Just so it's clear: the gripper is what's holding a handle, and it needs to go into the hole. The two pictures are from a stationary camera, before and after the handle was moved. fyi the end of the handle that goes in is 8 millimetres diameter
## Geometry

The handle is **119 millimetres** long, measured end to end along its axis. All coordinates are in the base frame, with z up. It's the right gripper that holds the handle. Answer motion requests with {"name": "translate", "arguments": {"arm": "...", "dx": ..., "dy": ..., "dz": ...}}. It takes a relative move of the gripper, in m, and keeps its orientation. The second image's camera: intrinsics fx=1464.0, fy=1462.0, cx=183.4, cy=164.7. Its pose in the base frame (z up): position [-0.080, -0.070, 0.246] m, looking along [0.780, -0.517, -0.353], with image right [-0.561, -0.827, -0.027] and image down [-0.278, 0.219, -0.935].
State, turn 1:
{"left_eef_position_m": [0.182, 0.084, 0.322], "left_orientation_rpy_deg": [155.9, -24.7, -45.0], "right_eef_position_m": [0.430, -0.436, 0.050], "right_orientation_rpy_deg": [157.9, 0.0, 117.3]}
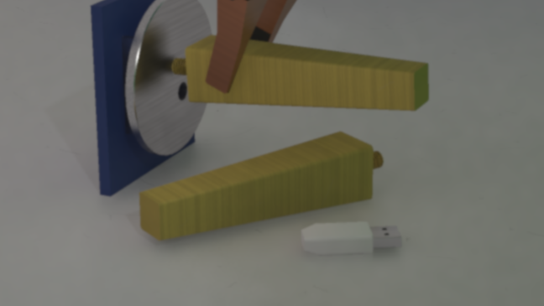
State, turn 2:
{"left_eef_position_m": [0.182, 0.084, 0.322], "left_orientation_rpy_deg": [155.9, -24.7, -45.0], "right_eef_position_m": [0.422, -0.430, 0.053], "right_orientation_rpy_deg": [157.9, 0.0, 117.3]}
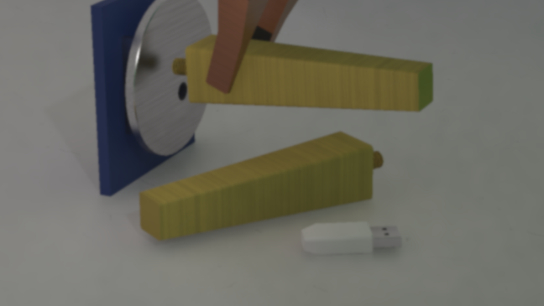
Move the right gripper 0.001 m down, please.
{"name": "translate", "arguments": {"arm": "right", "dx": 0.000, "dy": 0.000, "dz": -0.001}}
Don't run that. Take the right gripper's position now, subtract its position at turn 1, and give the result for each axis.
[-0.008, 0.006, 0.003]
